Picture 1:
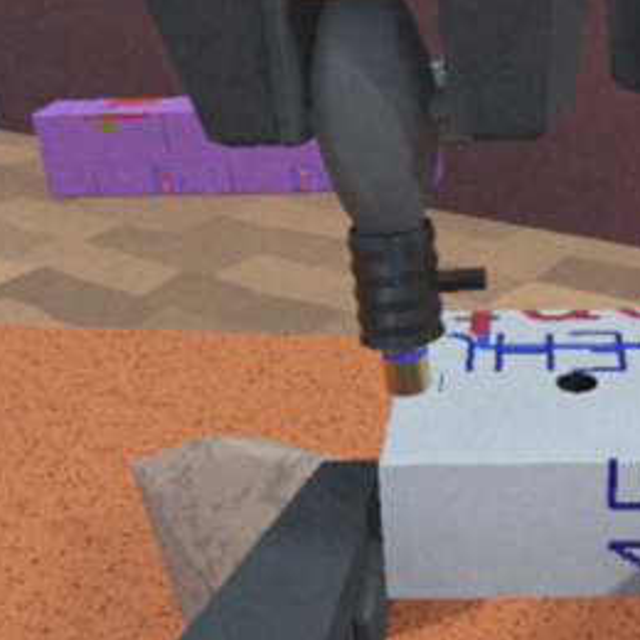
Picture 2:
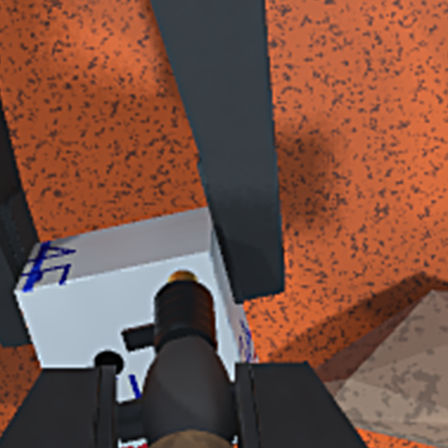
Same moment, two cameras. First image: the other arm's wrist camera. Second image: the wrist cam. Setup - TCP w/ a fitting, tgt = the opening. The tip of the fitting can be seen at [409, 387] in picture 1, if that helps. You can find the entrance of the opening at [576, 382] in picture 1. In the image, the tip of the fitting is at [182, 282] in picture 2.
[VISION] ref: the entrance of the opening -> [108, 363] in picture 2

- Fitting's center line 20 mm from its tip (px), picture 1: [384, 178]
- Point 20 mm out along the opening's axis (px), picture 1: [577, 209]
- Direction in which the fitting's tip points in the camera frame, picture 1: [0.08, 0.96, 0.26]
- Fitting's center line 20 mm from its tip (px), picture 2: [186, 373]
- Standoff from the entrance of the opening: 8.2 mm
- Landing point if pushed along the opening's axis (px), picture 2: [186, 254]
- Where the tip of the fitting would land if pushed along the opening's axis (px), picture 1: [413, 463]
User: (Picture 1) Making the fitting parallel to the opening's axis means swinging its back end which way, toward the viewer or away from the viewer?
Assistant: Toward
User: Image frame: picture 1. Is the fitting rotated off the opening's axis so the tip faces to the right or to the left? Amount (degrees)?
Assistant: 4° right
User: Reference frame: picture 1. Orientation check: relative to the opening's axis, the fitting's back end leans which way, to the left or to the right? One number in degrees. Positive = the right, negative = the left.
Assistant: -4
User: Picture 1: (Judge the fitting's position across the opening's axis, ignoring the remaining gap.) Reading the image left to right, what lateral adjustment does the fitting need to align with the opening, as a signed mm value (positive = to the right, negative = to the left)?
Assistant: +16.7 mm
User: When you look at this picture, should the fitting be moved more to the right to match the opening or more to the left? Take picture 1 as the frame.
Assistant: right
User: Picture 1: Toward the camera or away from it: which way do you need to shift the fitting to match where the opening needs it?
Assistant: Away
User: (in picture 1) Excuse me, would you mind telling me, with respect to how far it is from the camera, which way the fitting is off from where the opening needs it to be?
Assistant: Too near the camera
